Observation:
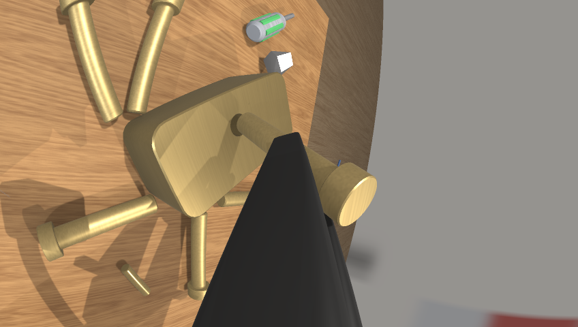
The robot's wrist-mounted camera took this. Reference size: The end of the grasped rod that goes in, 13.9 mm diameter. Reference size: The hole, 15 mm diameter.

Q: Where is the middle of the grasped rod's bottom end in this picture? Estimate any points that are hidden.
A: (246, 122)

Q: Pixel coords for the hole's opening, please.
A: (238, 124)

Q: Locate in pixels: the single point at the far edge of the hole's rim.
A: (246, 125)

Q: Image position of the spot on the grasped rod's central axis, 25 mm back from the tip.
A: (267, 137)

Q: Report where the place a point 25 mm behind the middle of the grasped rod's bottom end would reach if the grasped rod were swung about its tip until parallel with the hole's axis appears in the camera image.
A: (279, 125)

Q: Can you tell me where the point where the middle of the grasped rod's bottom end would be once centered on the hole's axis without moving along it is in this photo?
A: (249, 125)

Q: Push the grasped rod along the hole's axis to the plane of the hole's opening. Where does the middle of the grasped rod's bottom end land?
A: (235, 122)

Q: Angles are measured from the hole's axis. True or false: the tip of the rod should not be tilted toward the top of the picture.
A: True

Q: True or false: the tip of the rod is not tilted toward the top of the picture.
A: False

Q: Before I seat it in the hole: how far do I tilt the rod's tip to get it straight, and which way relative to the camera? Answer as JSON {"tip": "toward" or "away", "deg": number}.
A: {"tip": "toward", "deg": 16}

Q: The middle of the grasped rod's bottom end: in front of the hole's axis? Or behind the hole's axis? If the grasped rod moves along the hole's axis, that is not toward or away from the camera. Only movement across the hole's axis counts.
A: in front

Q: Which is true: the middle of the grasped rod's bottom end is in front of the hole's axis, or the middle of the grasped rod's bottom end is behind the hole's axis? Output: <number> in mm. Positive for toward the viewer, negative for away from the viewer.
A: +3
